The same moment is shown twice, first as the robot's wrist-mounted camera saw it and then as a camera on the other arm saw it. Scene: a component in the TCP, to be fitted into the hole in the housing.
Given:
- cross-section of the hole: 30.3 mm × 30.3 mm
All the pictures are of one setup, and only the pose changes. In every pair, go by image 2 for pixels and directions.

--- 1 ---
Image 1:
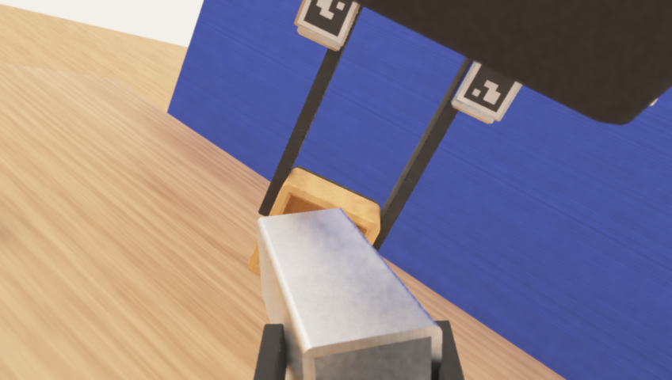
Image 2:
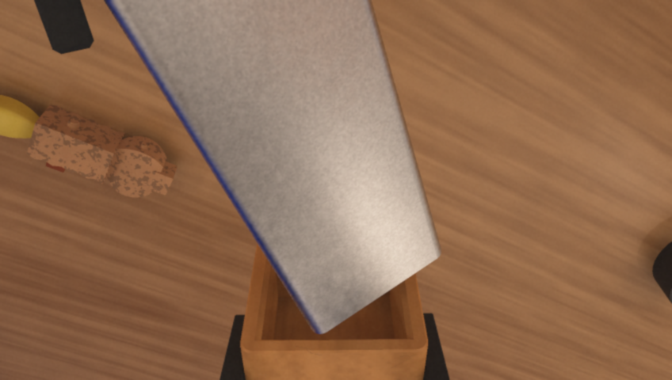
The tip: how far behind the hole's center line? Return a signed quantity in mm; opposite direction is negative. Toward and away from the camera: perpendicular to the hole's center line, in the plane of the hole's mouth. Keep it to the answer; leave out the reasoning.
-2.6
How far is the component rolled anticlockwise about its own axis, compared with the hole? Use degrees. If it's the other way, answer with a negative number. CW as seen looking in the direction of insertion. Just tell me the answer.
27
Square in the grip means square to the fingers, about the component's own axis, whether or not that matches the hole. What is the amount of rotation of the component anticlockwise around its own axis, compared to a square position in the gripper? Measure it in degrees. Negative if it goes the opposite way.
0
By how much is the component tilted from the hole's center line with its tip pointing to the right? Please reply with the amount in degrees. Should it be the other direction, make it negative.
17
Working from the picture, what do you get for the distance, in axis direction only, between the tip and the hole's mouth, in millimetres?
12.7 mm

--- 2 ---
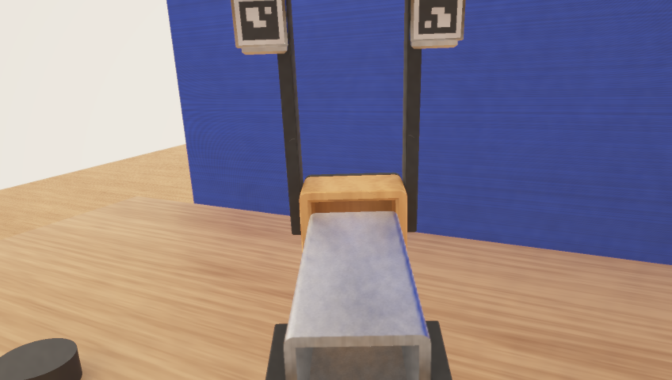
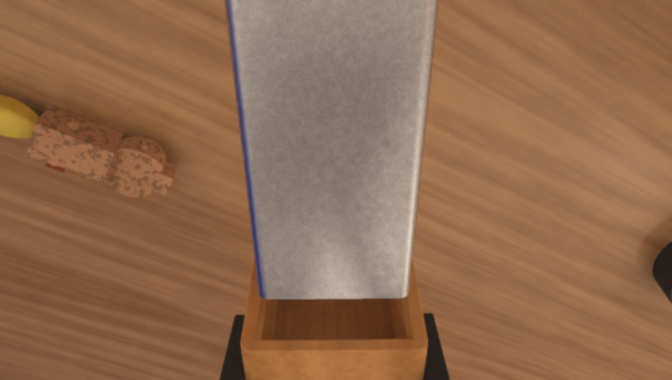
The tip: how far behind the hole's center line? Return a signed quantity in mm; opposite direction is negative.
0.0
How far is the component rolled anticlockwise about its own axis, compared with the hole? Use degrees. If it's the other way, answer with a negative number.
0
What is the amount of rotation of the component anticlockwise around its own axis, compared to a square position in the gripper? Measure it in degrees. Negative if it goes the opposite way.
0
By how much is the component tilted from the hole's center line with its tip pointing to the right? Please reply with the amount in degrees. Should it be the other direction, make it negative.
0
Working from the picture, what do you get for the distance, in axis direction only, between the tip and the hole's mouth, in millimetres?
10.6 mm
